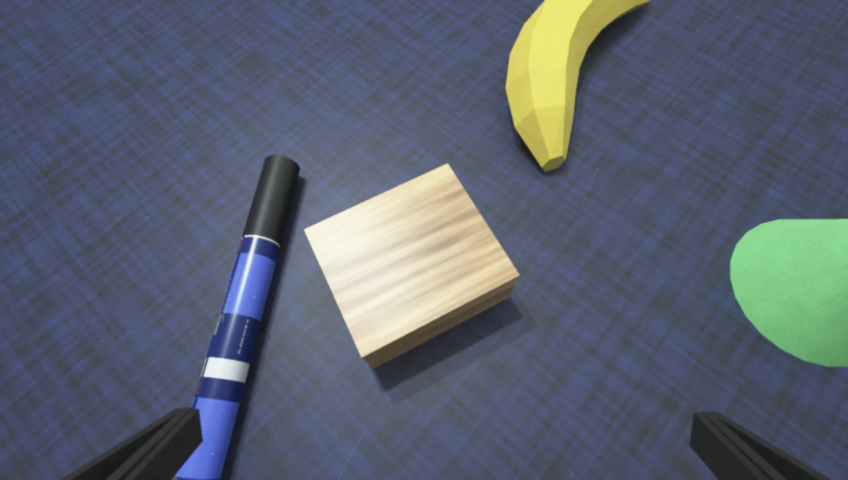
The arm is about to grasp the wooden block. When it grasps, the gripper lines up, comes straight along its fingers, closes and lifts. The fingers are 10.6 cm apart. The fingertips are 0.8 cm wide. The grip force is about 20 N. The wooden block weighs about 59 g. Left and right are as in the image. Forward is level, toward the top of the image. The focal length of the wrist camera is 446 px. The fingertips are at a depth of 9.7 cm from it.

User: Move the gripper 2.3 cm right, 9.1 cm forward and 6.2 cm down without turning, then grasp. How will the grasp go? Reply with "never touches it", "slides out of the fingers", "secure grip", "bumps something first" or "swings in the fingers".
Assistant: bumps something first

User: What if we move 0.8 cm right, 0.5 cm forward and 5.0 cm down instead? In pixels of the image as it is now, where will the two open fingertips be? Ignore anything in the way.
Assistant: (304, 412) and (633, 415)

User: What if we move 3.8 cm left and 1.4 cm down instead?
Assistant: (81, 425) and (501, 429)

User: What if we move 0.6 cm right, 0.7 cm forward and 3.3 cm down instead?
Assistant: (280, 402) and (647, 404)

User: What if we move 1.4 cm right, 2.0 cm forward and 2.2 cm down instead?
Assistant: (302, 350) and (683, 351)
